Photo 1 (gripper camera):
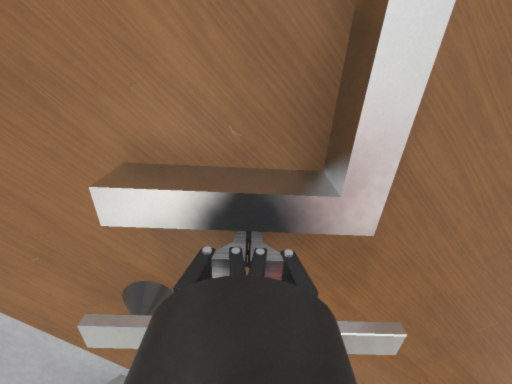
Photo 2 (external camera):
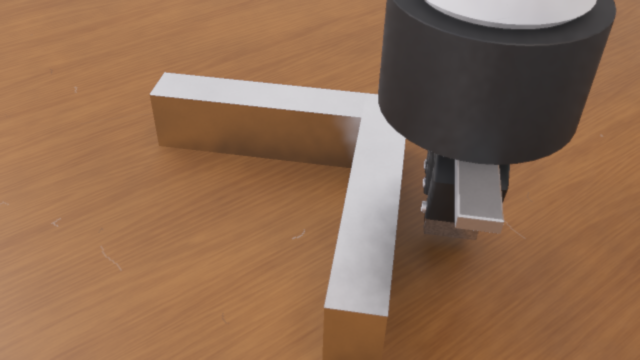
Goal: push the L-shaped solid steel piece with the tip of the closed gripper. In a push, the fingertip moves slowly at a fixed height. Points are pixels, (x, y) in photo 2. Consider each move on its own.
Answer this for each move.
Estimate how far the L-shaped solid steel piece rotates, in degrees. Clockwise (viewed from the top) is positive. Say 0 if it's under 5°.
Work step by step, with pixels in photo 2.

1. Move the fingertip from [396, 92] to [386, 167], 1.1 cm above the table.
Center of mass: [318, 167]
Looking along the push, its line passes 3.2 cm left of the center of mass.
Pushing on the left turns it clockwise.
Answer: 24

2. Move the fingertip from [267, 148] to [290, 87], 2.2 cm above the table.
Center of mass: [318, 167]
Looking along the push, its line passes 2.6 cm left of the center of mass.
Pushing on the left turns it clockwise.
Answer: 11

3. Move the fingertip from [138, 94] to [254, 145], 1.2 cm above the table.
Center of mass: [318, 167]
Looking along the push, its line passes 0.1 cm left of the center of mass.
That leaves almost no lever to turn it.
Answer: 0

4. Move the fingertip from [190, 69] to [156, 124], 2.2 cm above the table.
Center of mass: [318, 167]
Looking along the push, its line passes 8.6 cm right of the center of mass.
Pushing on the right turns it counterclockwise.
Answer: -19

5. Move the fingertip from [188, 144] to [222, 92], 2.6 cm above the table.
Center of mass: [318, 167]
Looking along the push, its line passes 6.2 cm left of the center of mass.
Pushing on the left turns it clockwise.
Answer: 15
